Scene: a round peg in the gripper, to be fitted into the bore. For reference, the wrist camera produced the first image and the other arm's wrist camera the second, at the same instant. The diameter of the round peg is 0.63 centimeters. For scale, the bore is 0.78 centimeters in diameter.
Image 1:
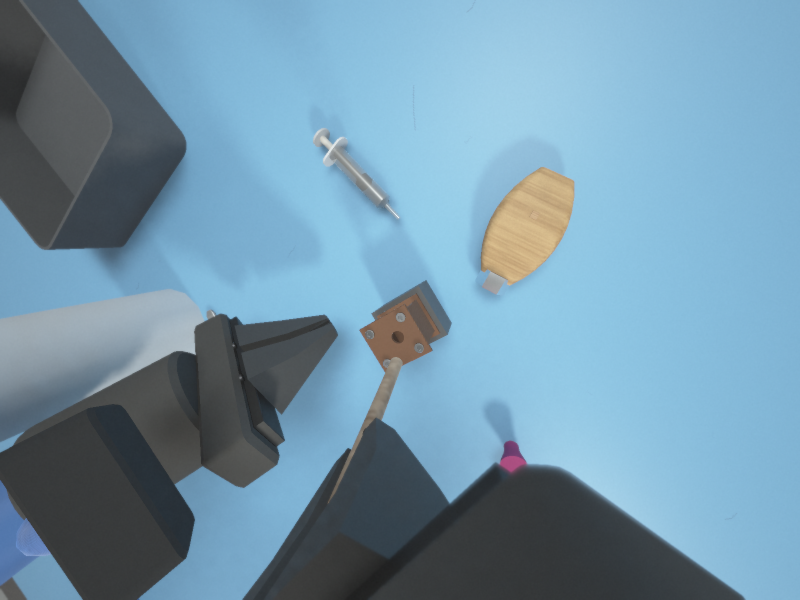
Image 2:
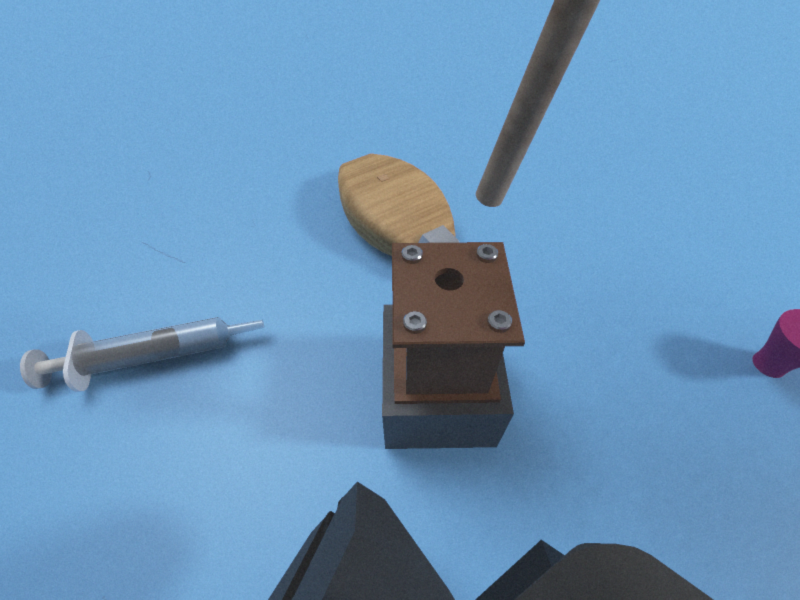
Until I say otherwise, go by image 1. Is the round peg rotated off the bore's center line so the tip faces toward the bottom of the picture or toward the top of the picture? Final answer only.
Up
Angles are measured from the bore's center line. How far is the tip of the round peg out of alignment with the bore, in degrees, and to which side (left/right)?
2 degrees, left
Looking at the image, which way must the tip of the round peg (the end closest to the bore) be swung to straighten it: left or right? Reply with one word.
right
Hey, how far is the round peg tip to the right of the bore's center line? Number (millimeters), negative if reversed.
6
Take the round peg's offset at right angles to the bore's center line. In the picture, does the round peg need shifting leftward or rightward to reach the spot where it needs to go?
It needs shifting leftward.
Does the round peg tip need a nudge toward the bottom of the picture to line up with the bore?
No
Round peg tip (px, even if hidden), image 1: (396,361)
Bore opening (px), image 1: (397,337)
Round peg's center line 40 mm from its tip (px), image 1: (373,420)
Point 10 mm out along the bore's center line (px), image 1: (392,343)
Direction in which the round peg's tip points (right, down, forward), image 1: [0.22, -0.37, 0.90]
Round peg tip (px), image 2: (488,198)
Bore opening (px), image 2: (449,279)
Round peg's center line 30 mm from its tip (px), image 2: (547,66)
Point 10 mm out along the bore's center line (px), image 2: (452,252)
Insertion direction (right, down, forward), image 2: [0.00, 0.60, 0.80]
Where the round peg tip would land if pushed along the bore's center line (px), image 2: (474,270)
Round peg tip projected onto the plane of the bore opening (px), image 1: (408,345)
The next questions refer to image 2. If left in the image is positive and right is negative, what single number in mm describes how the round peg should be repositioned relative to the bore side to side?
+6 mm
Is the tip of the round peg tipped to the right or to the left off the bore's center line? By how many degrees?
Left, 10°
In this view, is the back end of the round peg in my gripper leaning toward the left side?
No
